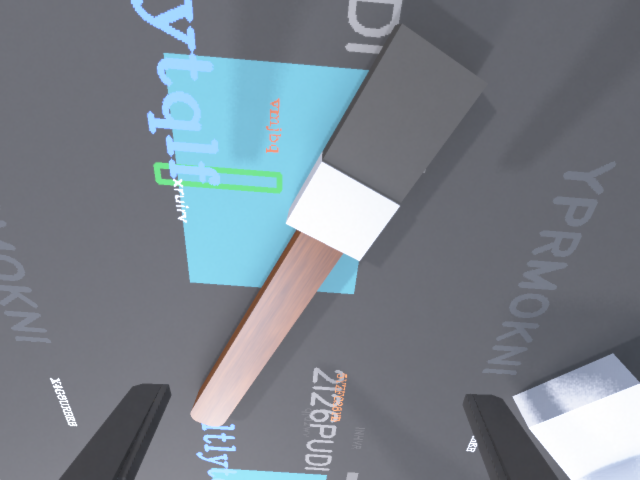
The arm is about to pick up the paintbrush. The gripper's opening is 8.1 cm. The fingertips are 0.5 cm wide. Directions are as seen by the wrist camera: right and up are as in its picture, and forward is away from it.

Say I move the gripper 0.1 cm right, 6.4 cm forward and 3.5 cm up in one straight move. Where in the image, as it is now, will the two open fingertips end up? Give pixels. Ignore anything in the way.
(231, 254) and (410, 259)

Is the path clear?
No.

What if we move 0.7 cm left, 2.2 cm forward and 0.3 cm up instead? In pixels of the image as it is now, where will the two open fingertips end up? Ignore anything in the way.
(177, 353) and (417, 361)

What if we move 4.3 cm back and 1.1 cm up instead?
(62, 431) and (568, 448)
